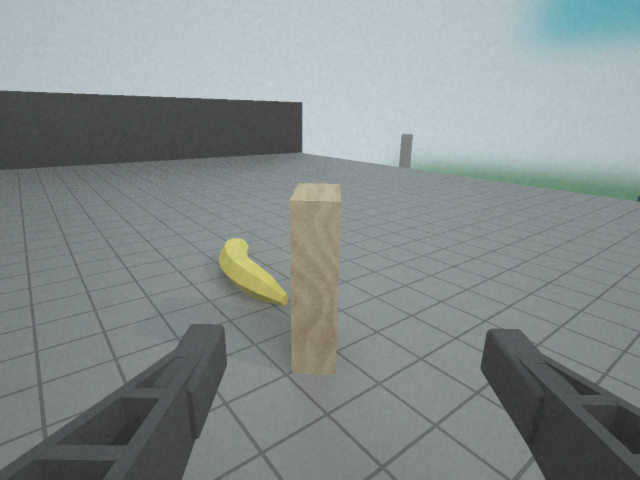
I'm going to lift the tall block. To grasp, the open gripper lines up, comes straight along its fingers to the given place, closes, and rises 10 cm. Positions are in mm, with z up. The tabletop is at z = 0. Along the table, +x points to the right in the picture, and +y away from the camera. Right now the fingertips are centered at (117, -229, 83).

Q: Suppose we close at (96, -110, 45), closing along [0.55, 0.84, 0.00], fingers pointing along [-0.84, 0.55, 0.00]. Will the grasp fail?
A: No
